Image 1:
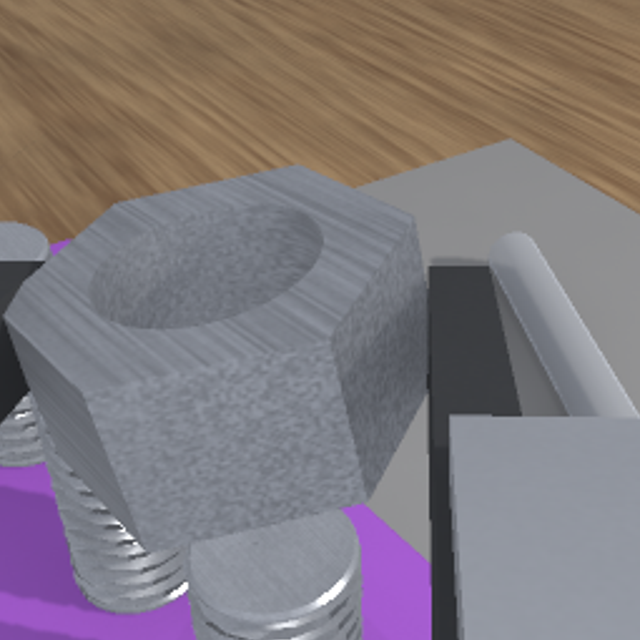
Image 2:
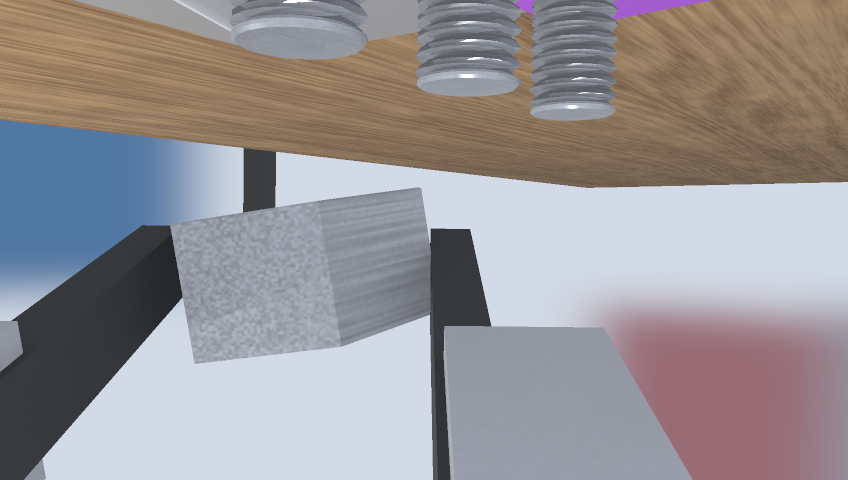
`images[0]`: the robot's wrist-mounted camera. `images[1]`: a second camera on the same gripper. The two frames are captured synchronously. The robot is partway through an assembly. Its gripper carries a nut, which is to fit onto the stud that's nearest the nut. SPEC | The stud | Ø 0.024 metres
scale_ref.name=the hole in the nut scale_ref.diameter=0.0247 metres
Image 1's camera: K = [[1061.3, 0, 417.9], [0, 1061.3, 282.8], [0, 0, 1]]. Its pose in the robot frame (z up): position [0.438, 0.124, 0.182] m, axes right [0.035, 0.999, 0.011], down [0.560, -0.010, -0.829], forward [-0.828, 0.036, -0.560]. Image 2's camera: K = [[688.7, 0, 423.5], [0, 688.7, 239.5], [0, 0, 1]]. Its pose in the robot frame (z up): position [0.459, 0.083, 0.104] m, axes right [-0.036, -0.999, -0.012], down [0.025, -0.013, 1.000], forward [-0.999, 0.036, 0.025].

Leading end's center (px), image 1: x=252, y=412
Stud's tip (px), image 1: x=272, y=547
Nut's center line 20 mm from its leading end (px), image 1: x=207, y=264
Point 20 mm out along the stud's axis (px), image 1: x=262, y=435
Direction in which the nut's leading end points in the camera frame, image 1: [0.15, 0.84, 0.52]
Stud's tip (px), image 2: x=299, y=44
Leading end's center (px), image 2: x=291, y=207
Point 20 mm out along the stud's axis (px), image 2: x=298, y=160
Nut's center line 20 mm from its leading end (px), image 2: x=310, y=324
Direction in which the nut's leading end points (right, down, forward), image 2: [-0.15, -0.99, -0.06]
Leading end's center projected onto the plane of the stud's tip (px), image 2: x=292, y=36
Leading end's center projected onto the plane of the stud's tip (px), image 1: x=269, y=579
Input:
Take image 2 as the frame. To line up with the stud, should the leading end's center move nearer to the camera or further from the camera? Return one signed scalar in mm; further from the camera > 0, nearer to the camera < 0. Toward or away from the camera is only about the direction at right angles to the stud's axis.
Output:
5
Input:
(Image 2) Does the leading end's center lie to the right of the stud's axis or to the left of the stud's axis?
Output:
Left
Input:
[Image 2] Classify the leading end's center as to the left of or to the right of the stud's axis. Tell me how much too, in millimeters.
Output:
Left, 1 mm
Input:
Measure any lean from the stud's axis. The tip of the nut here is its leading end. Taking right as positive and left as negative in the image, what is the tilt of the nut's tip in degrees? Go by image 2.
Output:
-10°
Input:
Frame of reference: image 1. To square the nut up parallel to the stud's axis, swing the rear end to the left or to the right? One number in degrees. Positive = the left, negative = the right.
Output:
-9
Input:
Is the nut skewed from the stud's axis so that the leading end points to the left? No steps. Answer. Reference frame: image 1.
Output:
No
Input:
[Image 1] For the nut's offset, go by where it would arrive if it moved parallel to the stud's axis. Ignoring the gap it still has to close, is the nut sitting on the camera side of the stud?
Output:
Yes
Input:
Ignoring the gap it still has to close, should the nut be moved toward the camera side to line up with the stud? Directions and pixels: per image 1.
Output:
No
